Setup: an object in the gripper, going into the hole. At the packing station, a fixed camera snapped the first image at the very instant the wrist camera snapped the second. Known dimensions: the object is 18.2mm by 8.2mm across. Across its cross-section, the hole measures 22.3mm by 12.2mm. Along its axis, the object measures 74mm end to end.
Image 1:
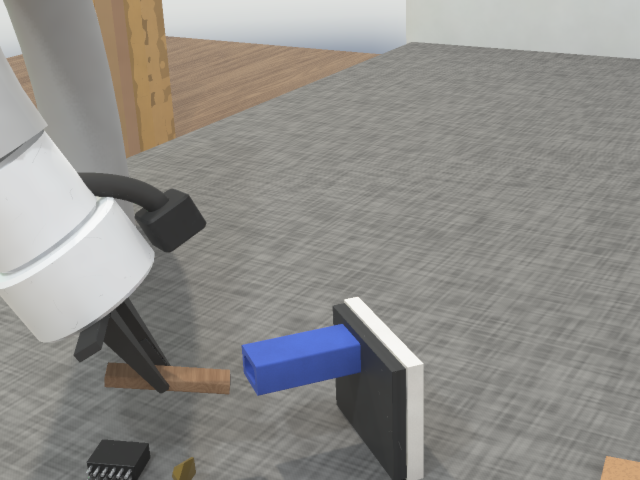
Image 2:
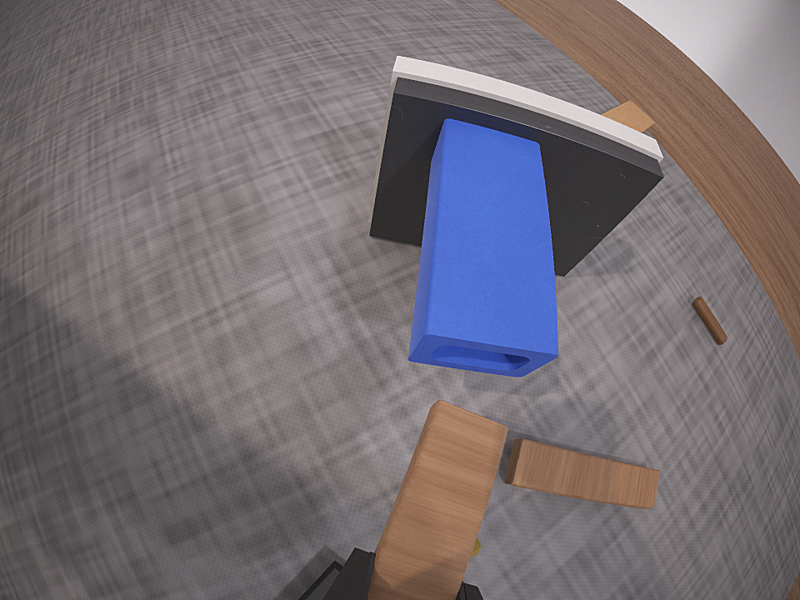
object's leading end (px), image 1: [229, 382]
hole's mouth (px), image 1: [249, 370]
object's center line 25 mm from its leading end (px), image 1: [188, 379]
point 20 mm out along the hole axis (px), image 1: [218, 376]
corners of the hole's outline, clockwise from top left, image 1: [243, 353], [254, 369], [255, 387], [245, 370]
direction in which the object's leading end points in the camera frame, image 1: [0.99, 0.08, 0.13]
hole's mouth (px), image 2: [480, 359]
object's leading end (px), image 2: [469, 418]
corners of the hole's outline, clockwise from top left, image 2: [440, 343], [535, 358], [513, 371], [427, 359]
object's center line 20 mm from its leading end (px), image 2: [442, 499]
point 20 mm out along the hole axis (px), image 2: [474, 446]
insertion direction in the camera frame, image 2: [0.12, -0.90, 0.42]
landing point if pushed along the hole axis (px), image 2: [472, 365]
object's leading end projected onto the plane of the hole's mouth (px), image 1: [250, 377]
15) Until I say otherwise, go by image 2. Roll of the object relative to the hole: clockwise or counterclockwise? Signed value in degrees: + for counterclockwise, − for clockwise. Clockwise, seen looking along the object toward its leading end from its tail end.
-0.6
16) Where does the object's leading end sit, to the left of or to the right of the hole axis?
left
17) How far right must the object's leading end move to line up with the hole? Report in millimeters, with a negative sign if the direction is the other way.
1.7
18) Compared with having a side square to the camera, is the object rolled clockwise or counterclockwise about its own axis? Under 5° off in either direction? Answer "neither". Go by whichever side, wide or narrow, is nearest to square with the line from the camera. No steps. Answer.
clockwise
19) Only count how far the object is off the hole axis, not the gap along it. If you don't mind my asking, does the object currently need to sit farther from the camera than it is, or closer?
closer
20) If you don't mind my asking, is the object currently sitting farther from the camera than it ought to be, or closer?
farther
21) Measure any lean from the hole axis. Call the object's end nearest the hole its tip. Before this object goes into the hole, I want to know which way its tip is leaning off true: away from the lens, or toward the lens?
Away from the lens
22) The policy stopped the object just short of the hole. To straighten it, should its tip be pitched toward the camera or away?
Its tip should be pitched toward the camera.
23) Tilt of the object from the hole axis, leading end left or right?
right
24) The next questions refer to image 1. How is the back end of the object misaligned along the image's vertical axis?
Tilted up
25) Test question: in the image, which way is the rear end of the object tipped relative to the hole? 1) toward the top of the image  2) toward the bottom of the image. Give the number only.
1
